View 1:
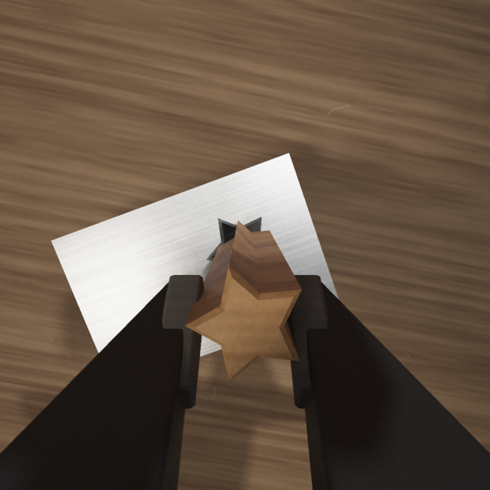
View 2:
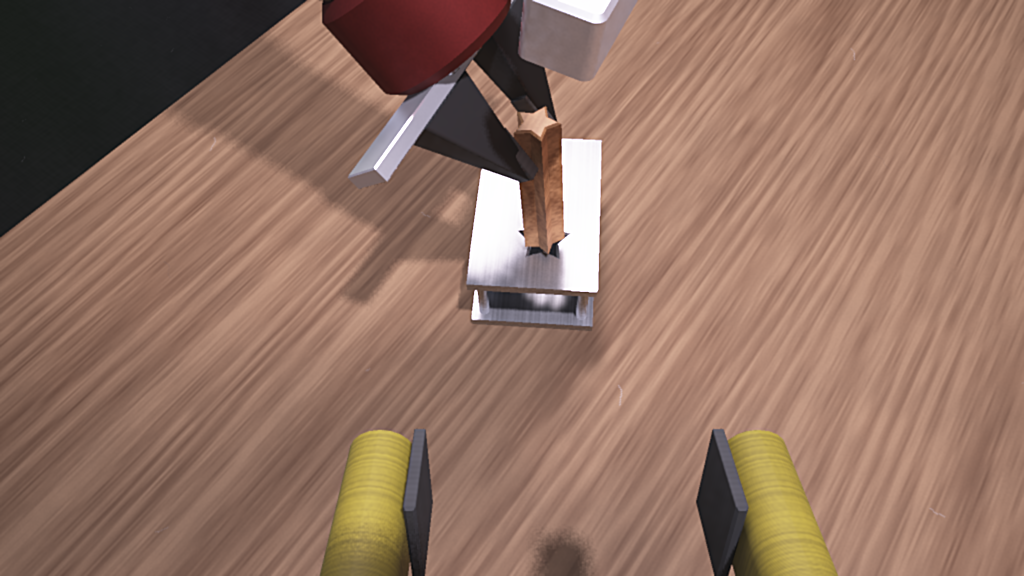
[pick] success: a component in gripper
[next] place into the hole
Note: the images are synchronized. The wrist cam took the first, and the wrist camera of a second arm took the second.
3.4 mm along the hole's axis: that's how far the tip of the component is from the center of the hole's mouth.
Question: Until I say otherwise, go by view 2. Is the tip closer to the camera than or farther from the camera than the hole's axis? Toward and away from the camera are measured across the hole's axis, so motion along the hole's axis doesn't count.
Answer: closer
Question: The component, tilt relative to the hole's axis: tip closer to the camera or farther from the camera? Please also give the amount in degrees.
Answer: closer, 1°
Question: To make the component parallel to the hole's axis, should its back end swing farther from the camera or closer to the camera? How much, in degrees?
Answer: closer, 1°
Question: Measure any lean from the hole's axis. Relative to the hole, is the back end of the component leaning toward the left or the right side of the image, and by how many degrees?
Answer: Toward the left side, 3 degrees
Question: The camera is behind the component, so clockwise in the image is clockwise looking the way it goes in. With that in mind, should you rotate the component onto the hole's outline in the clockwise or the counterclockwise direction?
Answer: Rotate it in the counterclockwise direction.
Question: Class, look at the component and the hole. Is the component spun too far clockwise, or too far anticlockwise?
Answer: clockwise
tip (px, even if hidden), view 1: (246, 246)
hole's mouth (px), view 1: (240, 247)
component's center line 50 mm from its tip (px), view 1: (247, 287)
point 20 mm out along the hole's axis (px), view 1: (240, 255)
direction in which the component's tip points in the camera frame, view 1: [0.00, -0.16, 0.99]
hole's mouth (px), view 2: (543, 239)
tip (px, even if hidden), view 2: (543, 238)
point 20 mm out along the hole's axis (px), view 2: (544, 212)
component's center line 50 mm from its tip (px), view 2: (538, 161)
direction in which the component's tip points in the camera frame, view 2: [0.08, 0.54, 0.84]
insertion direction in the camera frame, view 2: [0.03, 0.52, 0.85]
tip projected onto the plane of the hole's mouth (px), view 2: (543, 242)
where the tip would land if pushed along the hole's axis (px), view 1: (246, 245)
